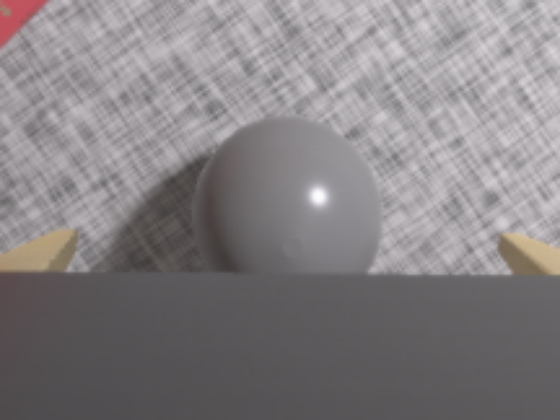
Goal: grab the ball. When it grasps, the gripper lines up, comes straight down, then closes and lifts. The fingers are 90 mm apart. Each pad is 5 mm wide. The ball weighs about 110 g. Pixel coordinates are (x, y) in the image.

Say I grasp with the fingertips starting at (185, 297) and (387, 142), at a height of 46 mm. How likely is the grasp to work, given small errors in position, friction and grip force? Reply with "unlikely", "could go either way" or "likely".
could go either way
